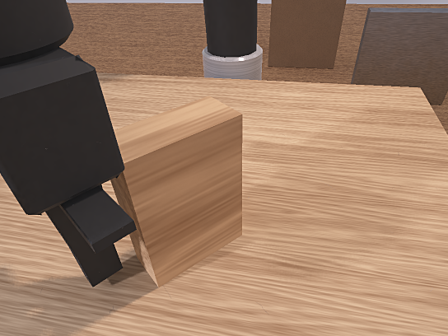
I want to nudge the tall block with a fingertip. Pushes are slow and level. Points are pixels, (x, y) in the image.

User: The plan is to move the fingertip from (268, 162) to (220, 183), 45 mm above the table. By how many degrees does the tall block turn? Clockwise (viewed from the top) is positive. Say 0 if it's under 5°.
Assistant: 0
